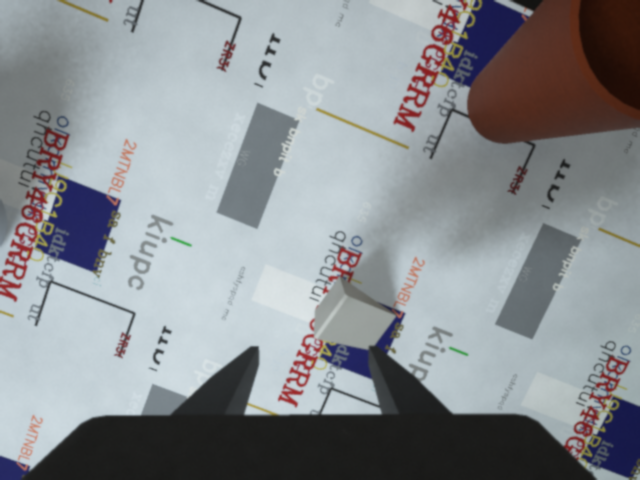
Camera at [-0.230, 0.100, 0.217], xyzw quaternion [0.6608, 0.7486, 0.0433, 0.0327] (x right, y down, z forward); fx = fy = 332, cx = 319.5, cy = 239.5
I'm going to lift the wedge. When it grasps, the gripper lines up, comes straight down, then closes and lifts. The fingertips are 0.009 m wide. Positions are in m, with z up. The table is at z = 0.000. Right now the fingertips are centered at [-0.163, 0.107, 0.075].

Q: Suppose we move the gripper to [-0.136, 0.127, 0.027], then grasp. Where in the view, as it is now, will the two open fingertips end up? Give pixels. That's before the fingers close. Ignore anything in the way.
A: [301, 365] and [382, 365]

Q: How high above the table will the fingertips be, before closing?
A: 0.027 m

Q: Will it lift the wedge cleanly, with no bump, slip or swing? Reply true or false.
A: false

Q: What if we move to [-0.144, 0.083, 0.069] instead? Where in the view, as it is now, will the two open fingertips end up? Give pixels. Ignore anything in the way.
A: [205, 381] and [309, 381]

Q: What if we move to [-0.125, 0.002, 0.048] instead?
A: [64, 375] and [156, 375]

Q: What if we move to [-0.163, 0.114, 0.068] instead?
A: [275, 350] and [380, 350]

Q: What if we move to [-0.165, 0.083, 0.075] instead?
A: [206, 344] and [315, 343]

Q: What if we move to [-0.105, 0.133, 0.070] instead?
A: [301, 471] and [402, 470]

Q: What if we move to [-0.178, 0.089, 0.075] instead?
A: [222, 318] and [333, 318]

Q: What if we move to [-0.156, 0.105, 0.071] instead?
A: [254, 363] and [361, 363]

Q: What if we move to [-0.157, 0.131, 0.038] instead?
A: [312, 339] and [399, 339]
